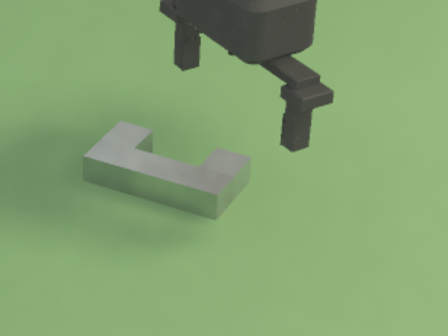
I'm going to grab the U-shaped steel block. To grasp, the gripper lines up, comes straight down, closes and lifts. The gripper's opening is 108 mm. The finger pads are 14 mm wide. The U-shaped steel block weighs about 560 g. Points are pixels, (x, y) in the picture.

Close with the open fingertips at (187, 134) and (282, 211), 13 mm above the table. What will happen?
It swings in the fingers, since they grip too far from its center of mass.
